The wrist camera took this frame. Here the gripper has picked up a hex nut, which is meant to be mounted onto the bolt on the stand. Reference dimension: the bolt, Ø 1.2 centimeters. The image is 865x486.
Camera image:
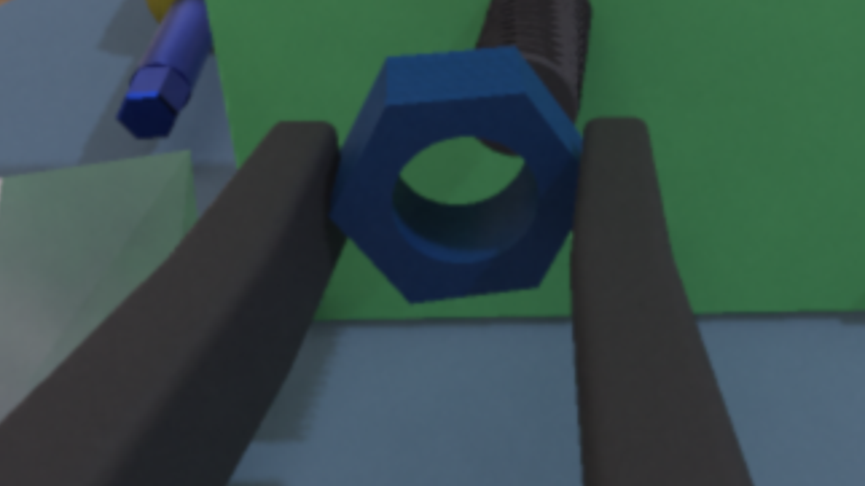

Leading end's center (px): x=460, y=146
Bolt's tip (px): x=519, y=108
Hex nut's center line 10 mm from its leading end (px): x=466, y=200
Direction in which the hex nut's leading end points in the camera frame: [-0.23, -0.42, 0.88]
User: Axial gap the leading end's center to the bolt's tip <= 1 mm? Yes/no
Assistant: No
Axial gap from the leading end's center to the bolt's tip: 8.6 mm
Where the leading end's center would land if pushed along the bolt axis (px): x=473, y=104
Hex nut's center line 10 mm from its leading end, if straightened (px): x=443, y=203
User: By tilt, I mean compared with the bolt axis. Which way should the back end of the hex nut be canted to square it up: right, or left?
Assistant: It should be canted left.
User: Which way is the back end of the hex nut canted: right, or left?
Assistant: It's canted right.
